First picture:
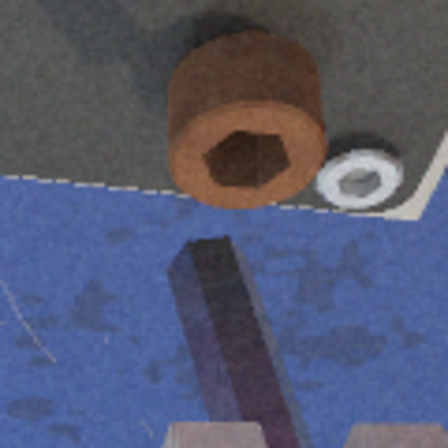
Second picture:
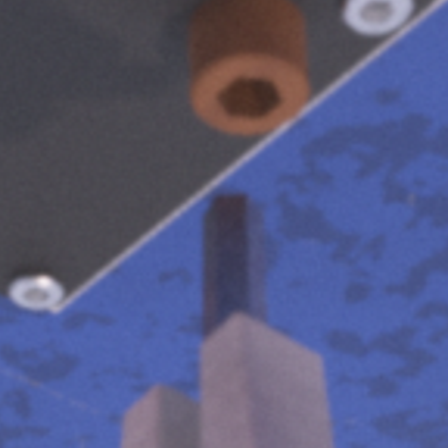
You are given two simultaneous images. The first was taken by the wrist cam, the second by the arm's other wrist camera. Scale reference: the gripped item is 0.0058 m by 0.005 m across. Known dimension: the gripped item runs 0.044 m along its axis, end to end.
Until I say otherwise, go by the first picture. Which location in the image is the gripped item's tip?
(205, 261)
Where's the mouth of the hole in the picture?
(246, 160)
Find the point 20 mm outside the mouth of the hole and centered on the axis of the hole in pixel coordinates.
(258, 366)
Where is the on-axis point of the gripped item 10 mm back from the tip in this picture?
(236, 357)
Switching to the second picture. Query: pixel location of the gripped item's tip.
(233, 211)
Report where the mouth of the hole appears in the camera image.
(249, 98)
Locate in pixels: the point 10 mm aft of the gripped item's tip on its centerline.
(234, 290)
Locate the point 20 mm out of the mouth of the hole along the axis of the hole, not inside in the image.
(257, 280)
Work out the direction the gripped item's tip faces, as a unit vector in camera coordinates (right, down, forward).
[-0.02, -0.84, 0.54]
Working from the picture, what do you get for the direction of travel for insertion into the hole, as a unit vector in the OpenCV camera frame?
[-0.04, -0.93, 0.36]
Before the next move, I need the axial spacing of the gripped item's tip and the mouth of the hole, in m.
0.011
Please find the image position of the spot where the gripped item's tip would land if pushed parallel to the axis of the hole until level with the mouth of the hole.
(229, 117)
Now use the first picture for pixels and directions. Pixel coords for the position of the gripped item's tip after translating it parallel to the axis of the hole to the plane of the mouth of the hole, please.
(202, 157)
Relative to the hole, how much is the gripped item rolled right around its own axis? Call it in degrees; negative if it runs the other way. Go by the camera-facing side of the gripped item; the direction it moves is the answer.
-11.8
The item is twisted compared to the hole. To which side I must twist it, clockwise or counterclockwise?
Clockwise
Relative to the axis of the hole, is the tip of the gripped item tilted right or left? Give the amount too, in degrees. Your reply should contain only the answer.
10.4 degrees left
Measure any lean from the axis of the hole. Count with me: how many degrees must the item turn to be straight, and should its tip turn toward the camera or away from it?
5.5 degrees, toward the camera.
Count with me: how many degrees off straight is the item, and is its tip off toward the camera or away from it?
5.5 degrees, away from the camera.
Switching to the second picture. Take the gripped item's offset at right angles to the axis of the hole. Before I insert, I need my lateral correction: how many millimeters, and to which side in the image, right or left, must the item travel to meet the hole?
2 mm, right
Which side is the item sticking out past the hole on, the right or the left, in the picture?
left
